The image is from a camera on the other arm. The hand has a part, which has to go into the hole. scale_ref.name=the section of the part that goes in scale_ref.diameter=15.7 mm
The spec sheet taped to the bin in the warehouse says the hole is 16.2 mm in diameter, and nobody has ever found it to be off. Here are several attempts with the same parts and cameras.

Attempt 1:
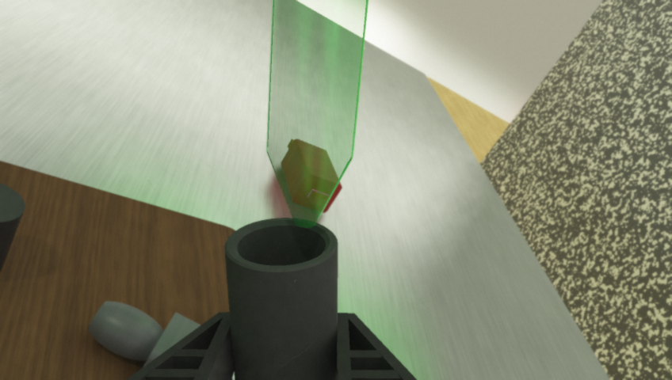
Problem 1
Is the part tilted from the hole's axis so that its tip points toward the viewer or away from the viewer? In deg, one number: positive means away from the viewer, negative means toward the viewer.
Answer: -1.1
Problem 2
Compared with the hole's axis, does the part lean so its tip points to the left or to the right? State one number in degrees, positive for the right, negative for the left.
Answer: -4.5
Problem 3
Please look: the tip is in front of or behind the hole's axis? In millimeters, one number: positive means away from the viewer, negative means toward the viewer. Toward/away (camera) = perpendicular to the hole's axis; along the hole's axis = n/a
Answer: 4

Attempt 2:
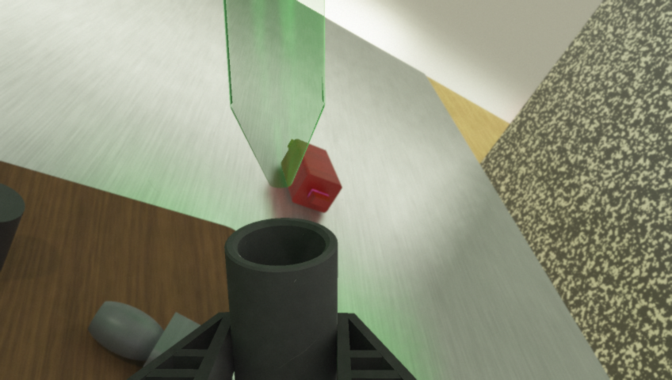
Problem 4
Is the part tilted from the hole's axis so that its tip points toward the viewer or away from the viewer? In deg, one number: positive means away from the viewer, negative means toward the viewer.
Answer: 0.0
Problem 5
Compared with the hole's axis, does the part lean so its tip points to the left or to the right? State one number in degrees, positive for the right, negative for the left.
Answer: 0.0
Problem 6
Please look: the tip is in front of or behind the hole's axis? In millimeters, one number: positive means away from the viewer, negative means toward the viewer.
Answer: 0

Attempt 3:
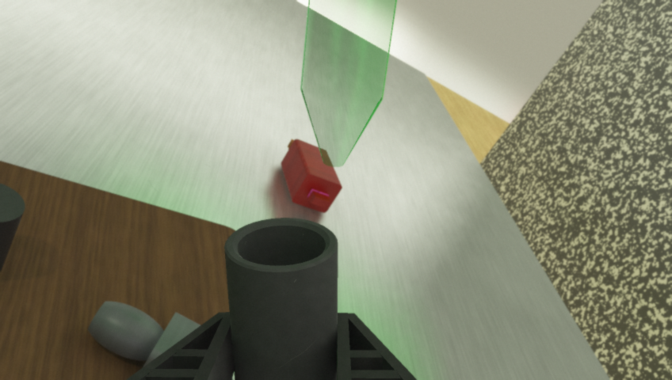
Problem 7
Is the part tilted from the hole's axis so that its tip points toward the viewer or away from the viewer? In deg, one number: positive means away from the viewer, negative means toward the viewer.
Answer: -1.7
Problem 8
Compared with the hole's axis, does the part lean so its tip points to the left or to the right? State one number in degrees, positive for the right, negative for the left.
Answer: -6.2
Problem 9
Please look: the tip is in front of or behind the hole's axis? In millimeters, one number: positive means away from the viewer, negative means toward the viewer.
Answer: 12

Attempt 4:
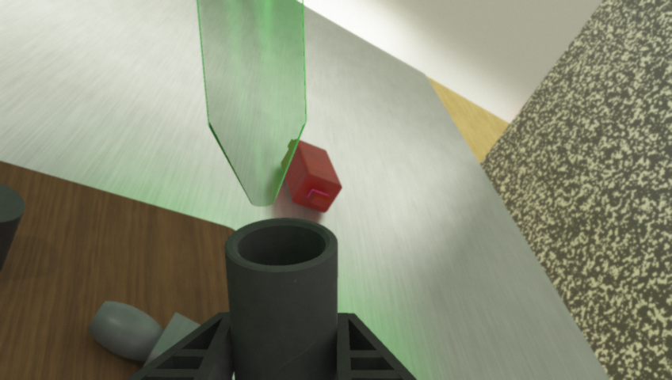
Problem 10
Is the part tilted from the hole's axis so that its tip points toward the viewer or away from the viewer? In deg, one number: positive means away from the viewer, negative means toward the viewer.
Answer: -0.7
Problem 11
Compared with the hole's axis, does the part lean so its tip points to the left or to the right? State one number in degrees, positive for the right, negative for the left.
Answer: 0.6
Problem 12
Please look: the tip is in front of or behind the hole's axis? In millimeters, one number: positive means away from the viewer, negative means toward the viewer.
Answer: -5
